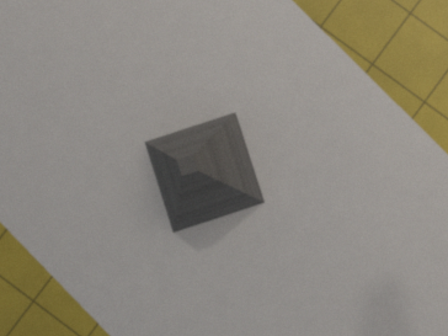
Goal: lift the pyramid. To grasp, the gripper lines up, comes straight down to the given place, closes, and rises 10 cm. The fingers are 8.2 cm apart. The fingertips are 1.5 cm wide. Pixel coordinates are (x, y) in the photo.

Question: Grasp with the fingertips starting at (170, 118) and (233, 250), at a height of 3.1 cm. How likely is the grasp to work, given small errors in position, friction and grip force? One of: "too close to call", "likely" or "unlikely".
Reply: too close to call
